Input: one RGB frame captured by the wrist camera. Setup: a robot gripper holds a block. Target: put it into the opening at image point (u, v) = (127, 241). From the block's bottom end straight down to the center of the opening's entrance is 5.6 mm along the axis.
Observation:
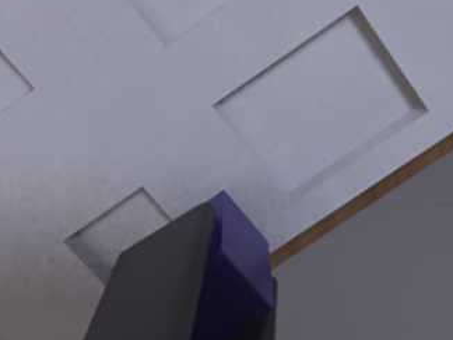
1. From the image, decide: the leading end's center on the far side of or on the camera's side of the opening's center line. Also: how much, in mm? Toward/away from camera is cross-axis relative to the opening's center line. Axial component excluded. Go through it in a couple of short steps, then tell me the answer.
Leading end at [207, 241], opening at [127, 241]
Gap along the axis ≈ 5.6 mm
Pushed straight in, it lands at [208, 227]
Its miss has a component of 25.5 px towards the camera
Scale that way ≈ 4.06 px/mm
Offset = 25.5 / 4.06 = 6.3 mm
Answer: 6.3 mm to the camera's side
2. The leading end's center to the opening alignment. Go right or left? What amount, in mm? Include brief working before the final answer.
Leading end at [207, 241], opening at [127, 241]
Gap along the axis ≈ 5.6 mm
Pushed straight in, it lands at [208, 227]
Its miss has a component of 76.8 px right
Scale that way ≈ 4.64 px/mm
Offset = 76.8 / 4.64 = 16.6 mm
Answer: 16.6 mm left
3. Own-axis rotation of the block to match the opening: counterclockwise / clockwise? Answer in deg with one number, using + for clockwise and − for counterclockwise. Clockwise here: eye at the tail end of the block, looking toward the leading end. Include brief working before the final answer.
Across its leading end, its midline runs from [168, 268] to [246, 215]
Matched to the opening, that would run from [168, 268] to [246, 215]
So it's rolled about 0°
Answer: 0
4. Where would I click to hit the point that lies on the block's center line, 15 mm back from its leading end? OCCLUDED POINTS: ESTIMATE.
[203, 286]
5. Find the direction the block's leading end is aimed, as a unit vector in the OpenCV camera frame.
[-0.11, -0.29, 0.95]
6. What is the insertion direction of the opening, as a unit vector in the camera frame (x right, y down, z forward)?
[-0.10, -0.28, 0.96]
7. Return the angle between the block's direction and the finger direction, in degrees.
6
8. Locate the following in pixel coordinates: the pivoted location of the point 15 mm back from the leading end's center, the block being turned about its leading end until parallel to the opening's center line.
[203, 286]
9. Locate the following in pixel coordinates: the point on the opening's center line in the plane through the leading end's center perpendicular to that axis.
[122, 256]
